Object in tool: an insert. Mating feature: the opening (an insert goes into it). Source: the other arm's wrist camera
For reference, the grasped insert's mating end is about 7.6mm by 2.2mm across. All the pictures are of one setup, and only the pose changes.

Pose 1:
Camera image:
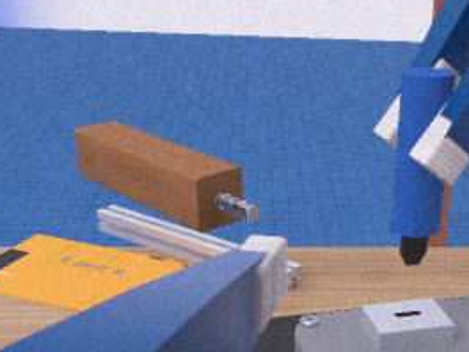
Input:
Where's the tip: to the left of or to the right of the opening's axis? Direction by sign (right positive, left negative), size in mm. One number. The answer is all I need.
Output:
0
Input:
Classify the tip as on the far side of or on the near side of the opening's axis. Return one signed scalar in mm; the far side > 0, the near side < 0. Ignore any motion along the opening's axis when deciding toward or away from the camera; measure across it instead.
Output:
0
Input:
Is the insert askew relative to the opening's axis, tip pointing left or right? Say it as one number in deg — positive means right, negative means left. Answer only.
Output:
0
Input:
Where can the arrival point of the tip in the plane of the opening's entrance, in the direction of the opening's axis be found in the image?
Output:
(407,313)
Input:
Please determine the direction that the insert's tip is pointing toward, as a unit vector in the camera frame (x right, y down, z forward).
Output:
[-0.06, 0.87, 0.48]

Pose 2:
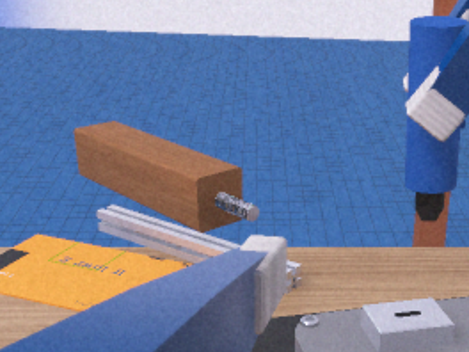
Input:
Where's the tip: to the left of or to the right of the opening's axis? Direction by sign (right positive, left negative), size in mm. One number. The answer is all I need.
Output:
3
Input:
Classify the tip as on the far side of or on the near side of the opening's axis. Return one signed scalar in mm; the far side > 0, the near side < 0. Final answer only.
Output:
2
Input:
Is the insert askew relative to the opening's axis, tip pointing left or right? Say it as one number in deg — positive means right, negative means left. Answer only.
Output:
2
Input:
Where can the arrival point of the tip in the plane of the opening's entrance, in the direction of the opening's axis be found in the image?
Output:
(420,312)
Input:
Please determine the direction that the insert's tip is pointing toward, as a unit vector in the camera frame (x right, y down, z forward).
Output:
[-0.01, 0.83, 0.56]

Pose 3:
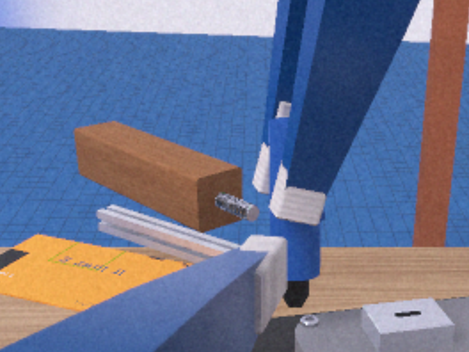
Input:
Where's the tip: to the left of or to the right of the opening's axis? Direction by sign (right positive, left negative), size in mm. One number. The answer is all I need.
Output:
-31
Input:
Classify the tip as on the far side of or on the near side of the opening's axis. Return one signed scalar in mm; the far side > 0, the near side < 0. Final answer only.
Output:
-2
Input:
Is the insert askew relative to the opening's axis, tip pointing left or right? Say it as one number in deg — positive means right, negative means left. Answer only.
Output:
0
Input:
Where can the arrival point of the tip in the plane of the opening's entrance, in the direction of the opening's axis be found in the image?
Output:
(295,312)
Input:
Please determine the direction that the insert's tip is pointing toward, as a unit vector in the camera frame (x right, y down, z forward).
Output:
[-0.05, 0.88, 0.47]

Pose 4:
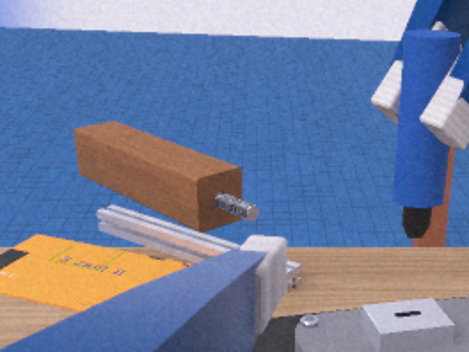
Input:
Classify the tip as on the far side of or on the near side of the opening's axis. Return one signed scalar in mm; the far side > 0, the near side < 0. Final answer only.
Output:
-4
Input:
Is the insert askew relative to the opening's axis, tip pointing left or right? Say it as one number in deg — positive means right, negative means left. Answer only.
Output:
0
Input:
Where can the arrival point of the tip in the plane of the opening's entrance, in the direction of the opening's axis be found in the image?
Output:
(407,320)
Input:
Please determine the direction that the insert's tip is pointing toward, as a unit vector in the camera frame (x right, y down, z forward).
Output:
[-0.06, 0.87, 0.48]

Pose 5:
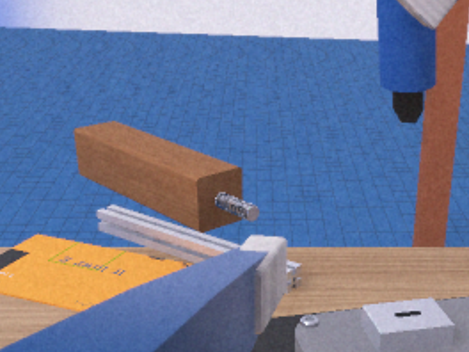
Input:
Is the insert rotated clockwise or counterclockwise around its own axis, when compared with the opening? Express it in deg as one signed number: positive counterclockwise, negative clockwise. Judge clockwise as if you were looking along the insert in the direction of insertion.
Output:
-29
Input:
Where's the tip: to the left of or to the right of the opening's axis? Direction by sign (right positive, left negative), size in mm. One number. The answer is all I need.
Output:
-4
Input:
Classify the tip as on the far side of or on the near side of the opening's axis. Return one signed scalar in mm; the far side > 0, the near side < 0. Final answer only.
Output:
-1
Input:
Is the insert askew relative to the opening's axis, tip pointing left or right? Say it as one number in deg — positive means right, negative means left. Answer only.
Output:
5
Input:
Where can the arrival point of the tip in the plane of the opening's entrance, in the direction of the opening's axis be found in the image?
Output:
(393,315)
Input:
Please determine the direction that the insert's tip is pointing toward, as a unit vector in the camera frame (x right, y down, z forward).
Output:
[0.05, 0.75, 0.65]

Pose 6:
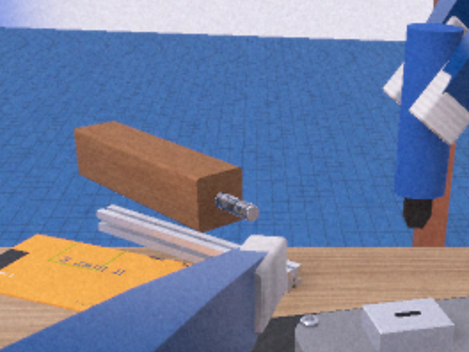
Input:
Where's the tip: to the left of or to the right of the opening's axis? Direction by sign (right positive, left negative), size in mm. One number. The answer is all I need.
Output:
0
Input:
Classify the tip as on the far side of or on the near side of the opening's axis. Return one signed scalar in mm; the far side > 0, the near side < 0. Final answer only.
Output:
0
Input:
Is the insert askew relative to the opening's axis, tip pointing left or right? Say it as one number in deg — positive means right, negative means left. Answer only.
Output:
-1
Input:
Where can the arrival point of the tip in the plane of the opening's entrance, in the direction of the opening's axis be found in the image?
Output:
(408,313)
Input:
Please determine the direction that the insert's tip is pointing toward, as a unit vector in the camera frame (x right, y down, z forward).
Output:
[-0.06, 0.86, 0.50]

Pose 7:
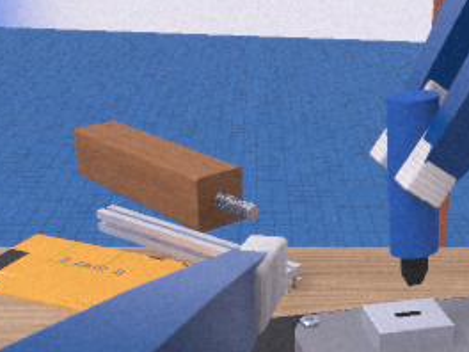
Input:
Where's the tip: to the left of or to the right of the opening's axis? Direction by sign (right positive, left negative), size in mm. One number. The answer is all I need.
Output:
1
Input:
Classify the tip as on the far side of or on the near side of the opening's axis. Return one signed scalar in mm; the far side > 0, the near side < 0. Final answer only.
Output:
-2
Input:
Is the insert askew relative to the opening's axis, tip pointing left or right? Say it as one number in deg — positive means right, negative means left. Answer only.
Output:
5
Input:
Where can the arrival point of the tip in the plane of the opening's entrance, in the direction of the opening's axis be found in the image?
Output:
(411,317)
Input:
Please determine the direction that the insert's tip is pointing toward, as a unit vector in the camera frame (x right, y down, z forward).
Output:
[0.03, 0.87, 0.49]

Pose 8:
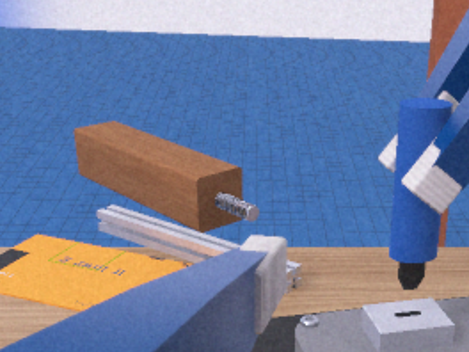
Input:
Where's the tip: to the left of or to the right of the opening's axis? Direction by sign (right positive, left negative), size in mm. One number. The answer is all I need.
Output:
0
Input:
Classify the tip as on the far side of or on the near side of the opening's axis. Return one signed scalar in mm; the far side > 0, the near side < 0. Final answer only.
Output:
0
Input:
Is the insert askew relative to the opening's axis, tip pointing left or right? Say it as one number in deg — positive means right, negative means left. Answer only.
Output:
0
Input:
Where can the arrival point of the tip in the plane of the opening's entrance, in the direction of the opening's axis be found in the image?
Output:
(407,314)
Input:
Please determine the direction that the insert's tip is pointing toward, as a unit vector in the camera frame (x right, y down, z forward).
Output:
[-0.06, 0.87, 0.48]
